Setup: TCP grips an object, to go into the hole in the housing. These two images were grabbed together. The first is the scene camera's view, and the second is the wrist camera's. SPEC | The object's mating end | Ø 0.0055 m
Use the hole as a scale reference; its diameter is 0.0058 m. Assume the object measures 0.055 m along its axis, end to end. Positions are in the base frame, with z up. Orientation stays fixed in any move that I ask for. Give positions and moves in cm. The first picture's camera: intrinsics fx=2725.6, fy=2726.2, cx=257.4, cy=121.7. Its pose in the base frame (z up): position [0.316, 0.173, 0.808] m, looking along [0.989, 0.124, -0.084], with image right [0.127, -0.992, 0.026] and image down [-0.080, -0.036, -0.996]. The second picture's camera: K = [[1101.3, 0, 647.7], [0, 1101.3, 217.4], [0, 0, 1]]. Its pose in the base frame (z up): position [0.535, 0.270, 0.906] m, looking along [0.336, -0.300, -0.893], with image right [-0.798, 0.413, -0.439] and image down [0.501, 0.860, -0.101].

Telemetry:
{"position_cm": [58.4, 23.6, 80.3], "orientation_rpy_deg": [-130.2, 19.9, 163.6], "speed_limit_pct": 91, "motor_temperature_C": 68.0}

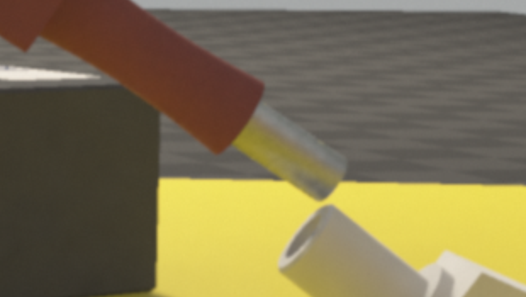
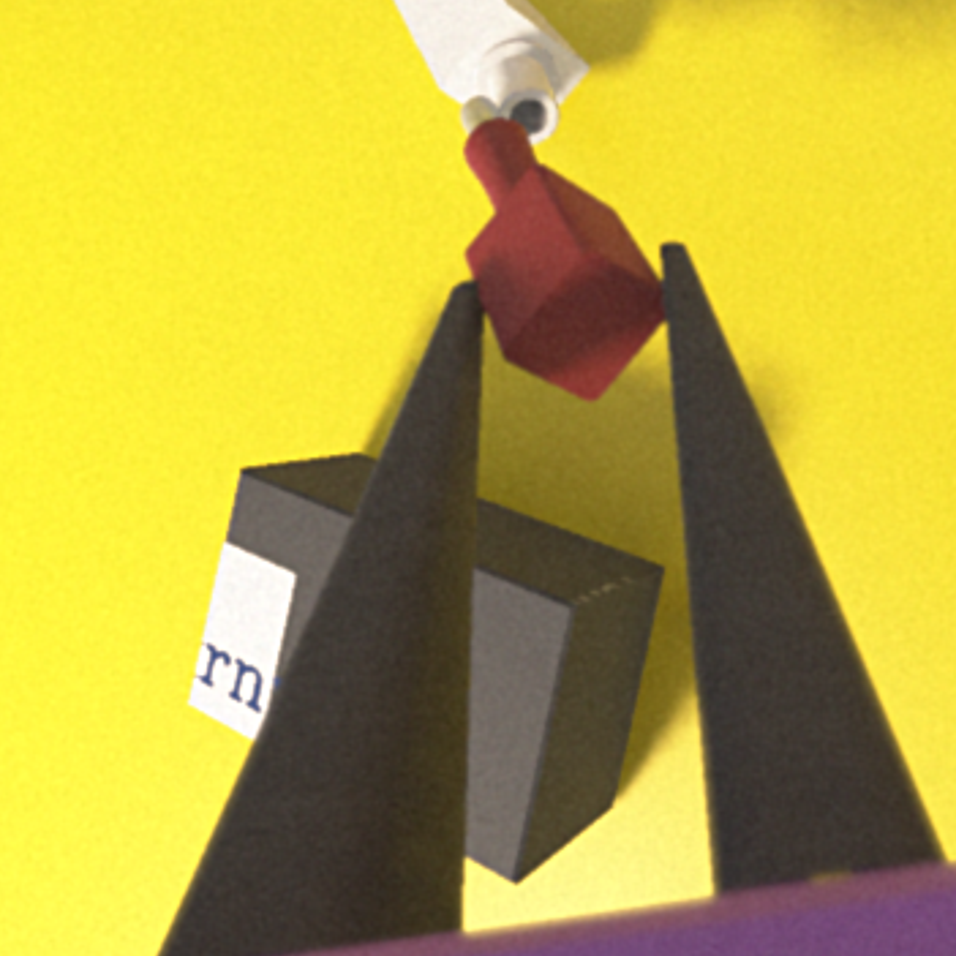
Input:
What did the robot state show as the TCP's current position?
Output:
[58.4, 23.6, 80.3]
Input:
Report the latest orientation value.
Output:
[-130.2, 19.9, 163.6]
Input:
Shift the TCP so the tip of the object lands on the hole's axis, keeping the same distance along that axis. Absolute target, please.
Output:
[57.9, 23.9, 79.8]
